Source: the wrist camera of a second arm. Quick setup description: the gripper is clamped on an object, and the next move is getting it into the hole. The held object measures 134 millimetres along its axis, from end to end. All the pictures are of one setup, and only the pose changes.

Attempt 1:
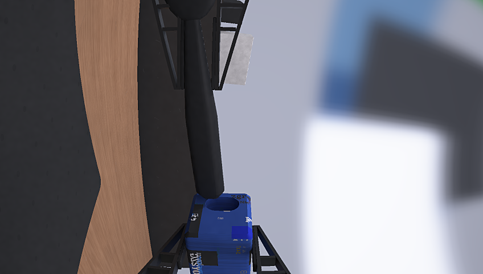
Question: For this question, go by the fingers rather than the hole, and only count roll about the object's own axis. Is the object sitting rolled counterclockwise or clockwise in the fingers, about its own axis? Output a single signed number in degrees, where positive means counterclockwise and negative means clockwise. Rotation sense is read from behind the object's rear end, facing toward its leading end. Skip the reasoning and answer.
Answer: -8

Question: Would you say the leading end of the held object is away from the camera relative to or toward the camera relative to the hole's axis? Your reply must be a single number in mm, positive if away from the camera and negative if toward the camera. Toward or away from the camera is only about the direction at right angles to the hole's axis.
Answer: 7.1

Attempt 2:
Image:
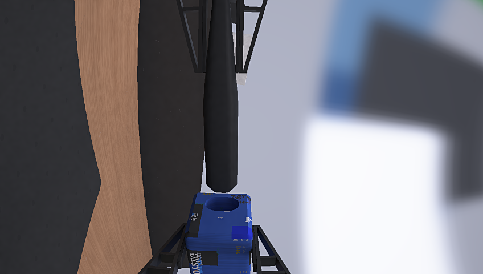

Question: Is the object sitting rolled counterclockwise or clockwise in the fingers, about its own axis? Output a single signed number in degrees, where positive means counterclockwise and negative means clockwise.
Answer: 0

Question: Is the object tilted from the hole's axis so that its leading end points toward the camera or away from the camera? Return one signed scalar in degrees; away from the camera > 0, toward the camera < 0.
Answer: 0

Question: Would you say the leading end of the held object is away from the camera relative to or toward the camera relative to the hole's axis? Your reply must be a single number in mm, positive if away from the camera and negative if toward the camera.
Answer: 0.0

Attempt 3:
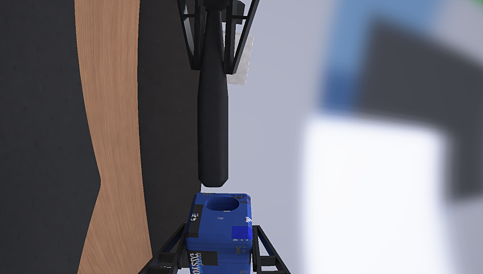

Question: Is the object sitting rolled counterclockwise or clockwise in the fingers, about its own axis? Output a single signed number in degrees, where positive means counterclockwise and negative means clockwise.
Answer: 19

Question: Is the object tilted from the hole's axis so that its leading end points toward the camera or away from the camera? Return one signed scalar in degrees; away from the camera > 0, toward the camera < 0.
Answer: -17

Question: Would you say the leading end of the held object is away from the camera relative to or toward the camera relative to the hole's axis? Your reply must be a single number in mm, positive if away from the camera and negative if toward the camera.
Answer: 3.3

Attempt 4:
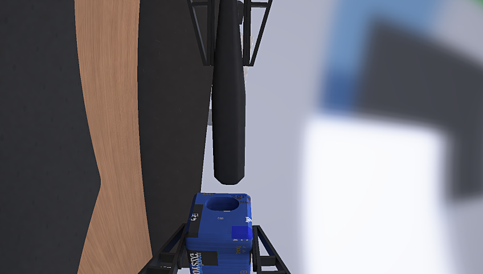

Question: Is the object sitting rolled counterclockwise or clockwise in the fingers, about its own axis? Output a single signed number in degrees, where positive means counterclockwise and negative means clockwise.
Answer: 0

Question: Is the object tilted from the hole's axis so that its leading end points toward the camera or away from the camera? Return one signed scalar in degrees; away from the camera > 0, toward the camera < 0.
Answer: -1

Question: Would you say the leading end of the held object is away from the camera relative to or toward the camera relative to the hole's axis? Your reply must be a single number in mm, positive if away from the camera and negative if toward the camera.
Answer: 3.5

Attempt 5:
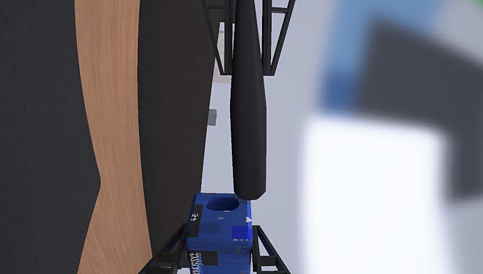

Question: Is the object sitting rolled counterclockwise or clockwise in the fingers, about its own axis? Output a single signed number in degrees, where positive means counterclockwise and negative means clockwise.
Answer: 0

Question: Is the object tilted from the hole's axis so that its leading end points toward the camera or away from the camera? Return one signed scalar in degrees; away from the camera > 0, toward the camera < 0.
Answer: -2

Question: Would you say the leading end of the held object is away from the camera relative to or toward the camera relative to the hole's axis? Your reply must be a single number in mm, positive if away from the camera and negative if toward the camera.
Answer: -6.4

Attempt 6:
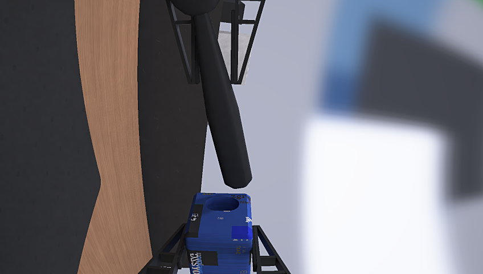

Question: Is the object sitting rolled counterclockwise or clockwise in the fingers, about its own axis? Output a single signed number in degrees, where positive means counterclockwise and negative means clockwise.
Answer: 1

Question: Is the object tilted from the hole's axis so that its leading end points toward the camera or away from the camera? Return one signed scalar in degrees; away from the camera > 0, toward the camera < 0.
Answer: 6

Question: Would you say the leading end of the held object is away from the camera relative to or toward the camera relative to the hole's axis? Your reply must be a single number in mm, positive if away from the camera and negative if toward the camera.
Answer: 11.3

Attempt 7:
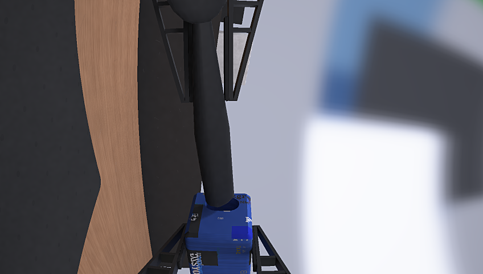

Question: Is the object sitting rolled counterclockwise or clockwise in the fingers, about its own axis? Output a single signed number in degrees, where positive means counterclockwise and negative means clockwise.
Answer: 25

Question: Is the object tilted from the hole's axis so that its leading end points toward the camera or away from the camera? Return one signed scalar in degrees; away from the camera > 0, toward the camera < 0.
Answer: 13

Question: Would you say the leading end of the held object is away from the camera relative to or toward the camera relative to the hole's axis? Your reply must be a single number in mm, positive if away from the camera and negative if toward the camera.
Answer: 0.4

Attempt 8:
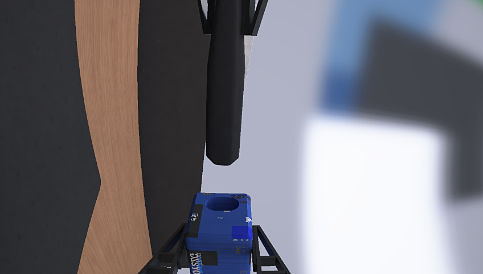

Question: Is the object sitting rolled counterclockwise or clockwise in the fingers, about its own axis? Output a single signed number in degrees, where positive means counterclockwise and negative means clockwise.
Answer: 21

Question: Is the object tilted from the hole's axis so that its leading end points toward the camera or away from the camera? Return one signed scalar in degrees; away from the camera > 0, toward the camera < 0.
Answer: 4

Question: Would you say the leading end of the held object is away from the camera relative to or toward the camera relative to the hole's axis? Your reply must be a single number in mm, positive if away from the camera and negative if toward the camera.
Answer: -1.7
